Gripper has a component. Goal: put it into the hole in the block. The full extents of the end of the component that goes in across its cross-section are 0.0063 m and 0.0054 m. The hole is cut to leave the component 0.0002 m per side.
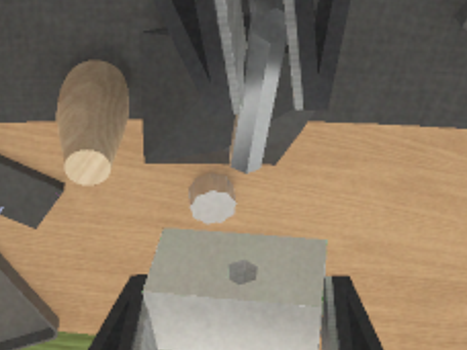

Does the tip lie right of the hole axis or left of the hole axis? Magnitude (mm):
1.8 mm right
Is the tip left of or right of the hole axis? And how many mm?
1.8 mm right
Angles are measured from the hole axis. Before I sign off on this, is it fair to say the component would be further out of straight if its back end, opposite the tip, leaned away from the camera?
No
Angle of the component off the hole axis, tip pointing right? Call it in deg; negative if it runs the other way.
-9.6
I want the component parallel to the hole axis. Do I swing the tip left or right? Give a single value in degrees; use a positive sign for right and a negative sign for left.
9.6
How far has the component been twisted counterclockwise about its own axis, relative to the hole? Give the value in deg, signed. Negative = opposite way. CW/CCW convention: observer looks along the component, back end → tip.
13.8
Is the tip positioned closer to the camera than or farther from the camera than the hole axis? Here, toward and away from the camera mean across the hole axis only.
Farther
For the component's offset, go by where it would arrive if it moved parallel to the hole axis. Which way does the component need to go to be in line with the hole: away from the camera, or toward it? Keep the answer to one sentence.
It needs to go toward the camera.
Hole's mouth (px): (241, 271)
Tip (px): (244, 163)
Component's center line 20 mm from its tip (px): (260, 73)
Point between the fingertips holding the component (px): (270, 83)
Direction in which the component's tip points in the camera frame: [-0.16, 0.62, 0.76]
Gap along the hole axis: 20.5 mm
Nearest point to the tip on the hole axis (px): (236, 192)
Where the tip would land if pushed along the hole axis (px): (249, 242)
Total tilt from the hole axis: 10.5°
